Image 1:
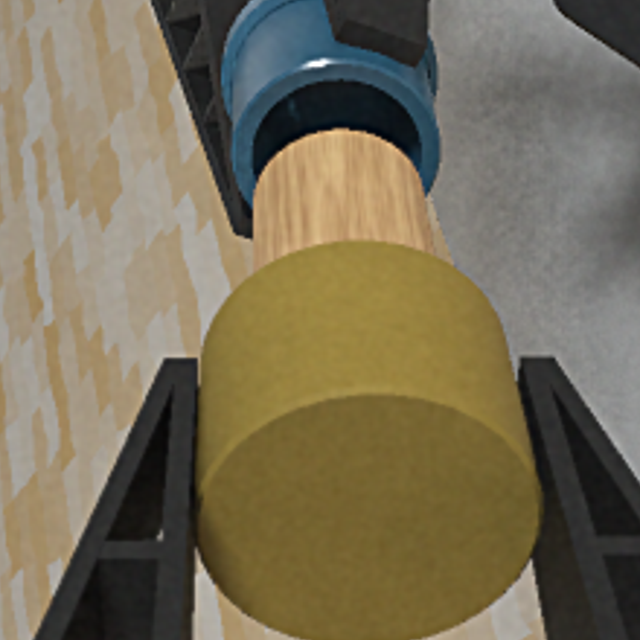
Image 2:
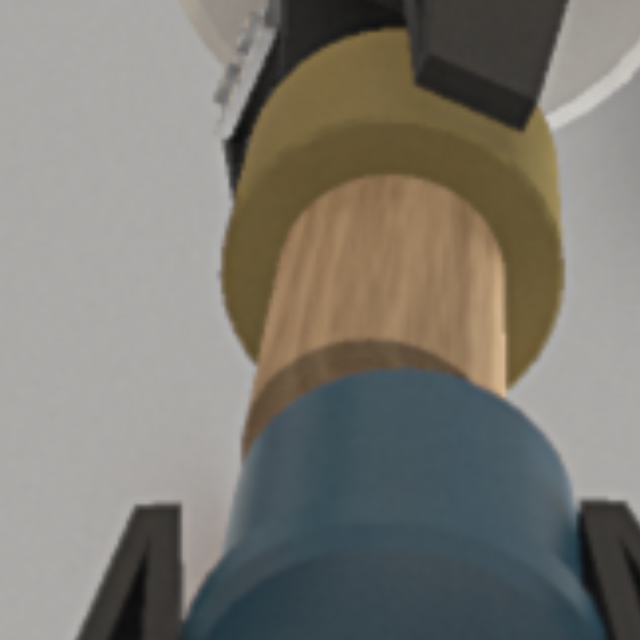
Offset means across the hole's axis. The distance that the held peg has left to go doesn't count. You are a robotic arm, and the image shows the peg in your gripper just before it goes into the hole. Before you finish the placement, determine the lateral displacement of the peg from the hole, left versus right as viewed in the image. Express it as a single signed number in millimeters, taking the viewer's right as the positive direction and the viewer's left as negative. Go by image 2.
-2.6 mm
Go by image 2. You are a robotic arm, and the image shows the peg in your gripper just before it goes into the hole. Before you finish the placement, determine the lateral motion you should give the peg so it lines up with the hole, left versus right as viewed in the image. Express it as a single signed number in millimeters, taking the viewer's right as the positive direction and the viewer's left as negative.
+2.6 mm
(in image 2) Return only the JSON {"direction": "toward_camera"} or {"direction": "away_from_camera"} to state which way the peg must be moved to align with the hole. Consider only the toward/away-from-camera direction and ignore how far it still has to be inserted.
{"direction": "away_from_camera"}
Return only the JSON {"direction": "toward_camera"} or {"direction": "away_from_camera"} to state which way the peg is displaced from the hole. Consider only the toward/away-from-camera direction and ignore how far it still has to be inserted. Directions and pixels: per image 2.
{"direction": "toward_camera"}
